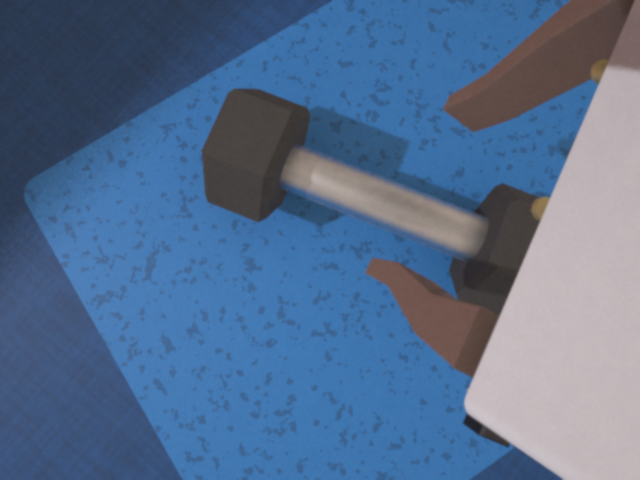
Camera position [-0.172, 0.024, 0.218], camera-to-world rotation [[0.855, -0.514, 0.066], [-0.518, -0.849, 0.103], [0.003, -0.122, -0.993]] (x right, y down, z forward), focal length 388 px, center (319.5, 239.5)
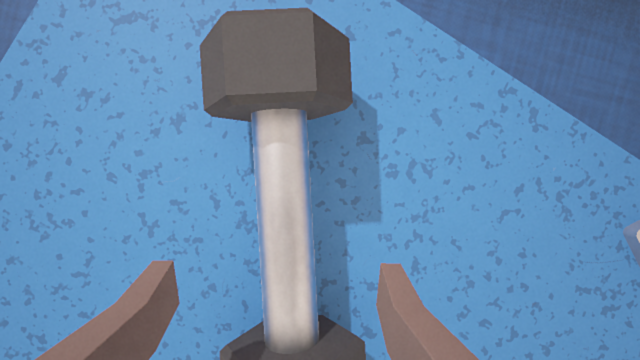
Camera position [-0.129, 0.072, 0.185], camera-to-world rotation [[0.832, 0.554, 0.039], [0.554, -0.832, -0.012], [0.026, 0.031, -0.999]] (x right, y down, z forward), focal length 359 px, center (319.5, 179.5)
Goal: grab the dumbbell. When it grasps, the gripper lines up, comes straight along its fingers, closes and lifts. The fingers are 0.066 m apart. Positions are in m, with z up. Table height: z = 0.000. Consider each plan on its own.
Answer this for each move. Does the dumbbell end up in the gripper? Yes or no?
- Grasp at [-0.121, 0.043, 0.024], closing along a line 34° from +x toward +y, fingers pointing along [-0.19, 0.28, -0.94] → Yes
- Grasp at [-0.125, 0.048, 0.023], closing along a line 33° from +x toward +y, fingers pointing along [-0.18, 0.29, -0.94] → Yes
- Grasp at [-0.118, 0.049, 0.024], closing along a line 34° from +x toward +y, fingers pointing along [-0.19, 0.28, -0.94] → Yes
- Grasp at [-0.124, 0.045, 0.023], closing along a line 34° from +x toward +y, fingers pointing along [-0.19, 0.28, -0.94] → Yes
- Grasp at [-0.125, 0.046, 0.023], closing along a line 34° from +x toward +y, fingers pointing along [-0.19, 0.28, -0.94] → Yes
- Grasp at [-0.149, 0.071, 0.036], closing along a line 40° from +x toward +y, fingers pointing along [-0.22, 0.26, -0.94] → No
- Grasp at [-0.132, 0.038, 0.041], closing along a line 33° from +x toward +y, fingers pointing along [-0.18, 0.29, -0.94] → No
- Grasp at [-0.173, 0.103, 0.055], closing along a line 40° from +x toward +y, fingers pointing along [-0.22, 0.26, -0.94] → No
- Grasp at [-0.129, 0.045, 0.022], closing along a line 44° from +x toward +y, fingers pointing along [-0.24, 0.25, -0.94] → Yes
